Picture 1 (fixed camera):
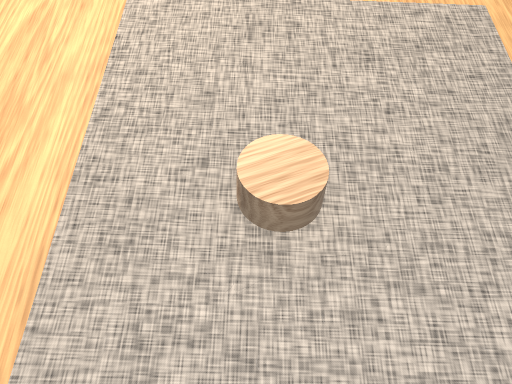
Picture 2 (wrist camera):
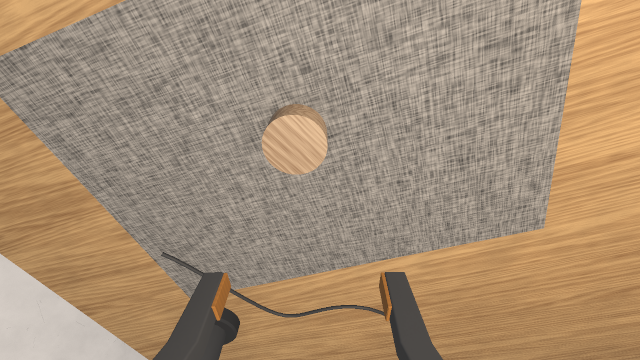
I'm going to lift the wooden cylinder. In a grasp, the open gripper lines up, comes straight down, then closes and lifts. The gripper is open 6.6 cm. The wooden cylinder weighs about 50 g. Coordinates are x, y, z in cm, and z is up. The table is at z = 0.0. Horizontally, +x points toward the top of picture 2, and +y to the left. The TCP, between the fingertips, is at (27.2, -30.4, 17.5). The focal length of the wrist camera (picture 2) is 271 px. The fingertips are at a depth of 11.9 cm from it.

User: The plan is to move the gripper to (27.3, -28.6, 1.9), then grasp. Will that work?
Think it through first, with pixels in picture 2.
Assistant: Open fingertips: (260, 135) and (331, 134)
Their height above the table: 1.9 cm
Way in: clear.
The fingers overlap it by 1.1 cm from their tips.
Width at the pads: 5.8 cm
Once gripped, the pads press on it about 5° from head-on.
Weight: about 50 g
Center of mass: (296, 139), 0.6 cm horizontally from the middle of where it's gripped
The pads can hold that.
Answer: Yes

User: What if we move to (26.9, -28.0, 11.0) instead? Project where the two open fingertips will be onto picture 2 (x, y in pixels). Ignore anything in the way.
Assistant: (224, 196) and (325, 196)

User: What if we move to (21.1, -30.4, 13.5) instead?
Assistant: (263, 286) and (358, 286)
